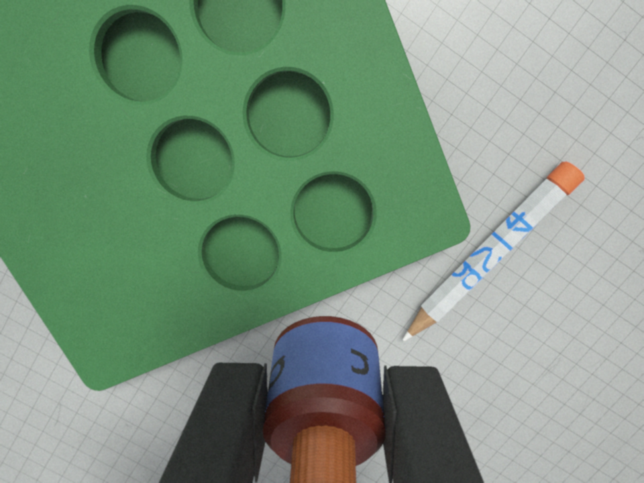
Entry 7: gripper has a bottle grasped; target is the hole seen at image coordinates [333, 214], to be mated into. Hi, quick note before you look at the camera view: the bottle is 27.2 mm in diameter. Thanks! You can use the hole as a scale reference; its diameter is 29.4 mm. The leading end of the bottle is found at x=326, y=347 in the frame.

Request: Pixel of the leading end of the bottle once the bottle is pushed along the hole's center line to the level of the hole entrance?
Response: x=327, y=273

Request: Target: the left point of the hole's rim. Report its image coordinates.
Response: x=293, y=214

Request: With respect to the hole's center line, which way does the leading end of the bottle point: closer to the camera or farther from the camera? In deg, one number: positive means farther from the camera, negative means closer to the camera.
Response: -20.2

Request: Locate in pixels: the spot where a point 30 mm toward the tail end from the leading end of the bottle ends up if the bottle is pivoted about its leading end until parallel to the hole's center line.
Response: x=324, y=419

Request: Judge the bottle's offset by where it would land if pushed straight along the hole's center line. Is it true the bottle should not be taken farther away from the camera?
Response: Yes

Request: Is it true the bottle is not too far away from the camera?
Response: No

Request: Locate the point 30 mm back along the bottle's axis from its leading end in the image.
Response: x=323, y=455

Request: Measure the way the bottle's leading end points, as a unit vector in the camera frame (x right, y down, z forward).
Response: [0.02, -0.59, 0.81]

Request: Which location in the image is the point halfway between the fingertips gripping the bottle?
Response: x=324, y=397
